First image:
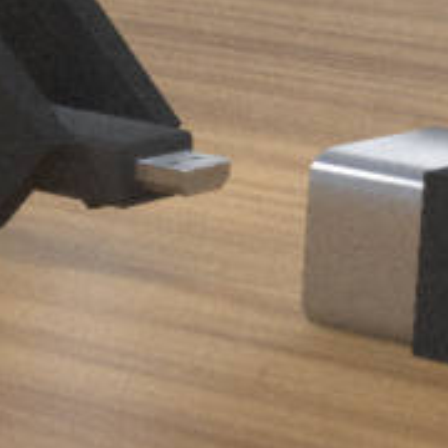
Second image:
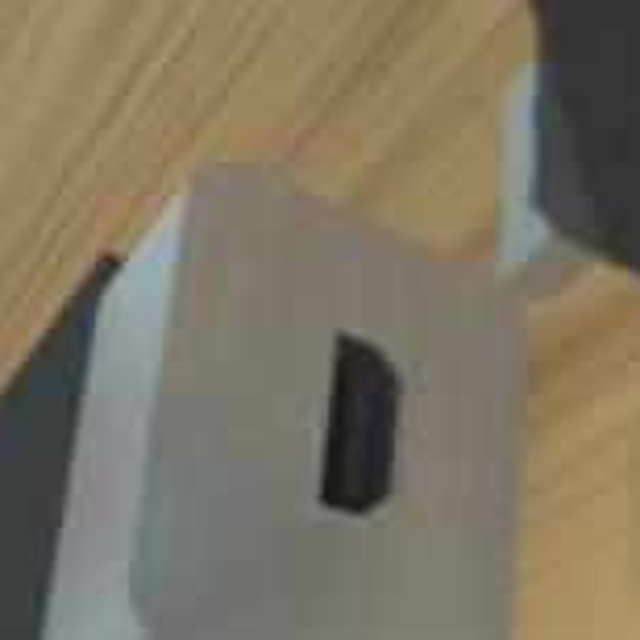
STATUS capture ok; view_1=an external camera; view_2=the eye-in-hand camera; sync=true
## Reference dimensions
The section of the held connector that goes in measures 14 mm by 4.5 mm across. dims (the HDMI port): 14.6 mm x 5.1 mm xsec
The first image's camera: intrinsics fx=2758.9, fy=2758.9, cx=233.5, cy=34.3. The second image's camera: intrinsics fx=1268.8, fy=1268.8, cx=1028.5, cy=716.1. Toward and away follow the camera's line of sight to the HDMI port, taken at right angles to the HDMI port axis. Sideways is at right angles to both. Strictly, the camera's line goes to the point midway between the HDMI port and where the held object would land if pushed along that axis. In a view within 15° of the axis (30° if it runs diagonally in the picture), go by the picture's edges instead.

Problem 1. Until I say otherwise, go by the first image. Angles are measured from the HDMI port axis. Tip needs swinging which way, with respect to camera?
Toward the camera.
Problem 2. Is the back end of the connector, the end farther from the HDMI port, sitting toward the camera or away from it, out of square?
Toward the camera
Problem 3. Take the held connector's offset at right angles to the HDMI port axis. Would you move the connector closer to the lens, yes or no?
No
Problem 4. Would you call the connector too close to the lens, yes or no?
Yes
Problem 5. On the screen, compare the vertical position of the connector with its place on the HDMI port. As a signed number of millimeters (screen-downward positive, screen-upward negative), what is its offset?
-2.0 mm
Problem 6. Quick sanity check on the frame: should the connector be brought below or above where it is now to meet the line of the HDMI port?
Below
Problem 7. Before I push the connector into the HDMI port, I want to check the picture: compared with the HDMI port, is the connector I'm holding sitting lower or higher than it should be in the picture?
higher
